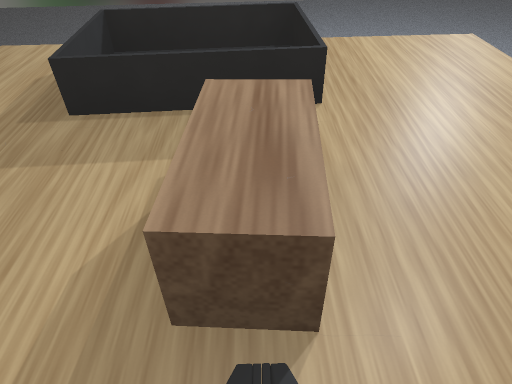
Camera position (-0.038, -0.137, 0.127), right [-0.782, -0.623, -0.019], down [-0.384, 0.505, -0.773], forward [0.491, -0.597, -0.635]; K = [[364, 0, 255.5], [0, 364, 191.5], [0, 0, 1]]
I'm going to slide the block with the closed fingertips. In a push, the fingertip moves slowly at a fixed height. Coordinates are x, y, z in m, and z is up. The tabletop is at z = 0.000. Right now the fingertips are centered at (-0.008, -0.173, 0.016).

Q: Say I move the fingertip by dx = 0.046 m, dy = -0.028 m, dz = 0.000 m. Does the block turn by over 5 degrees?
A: Yes
